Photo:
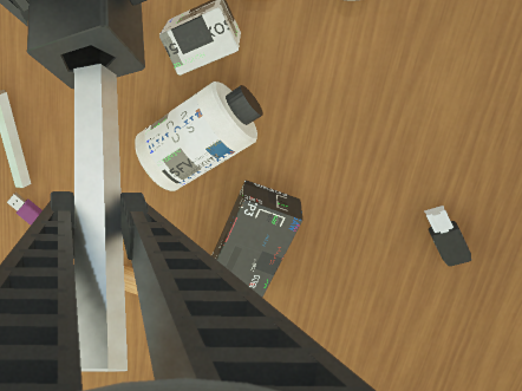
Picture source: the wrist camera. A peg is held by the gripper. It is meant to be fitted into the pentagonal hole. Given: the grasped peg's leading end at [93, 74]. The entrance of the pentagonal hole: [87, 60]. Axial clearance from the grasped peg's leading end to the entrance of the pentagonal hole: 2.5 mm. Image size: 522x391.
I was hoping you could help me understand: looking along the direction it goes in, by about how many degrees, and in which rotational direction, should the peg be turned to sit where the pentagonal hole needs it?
10.9° counterclockwise
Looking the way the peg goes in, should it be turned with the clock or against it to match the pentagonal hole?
Against it
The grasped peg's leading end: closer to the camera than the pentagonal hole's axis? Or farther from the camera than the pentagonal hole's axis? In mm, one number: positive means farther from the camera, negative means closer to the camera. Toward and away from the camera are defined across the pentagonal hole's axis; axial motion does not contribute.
4.0
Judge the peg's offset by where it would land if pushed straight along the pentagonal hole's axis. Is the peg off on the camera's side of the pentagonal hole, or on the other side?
the other side
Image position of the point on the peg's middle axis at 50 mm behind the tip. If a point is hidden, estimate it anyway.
[96, 235]
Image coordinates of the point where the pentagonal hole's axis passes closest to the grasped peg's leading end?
[87, 68]
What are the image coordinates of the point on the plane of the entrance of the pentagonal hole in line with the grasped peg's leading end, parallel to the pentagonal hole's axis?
[93, 67]
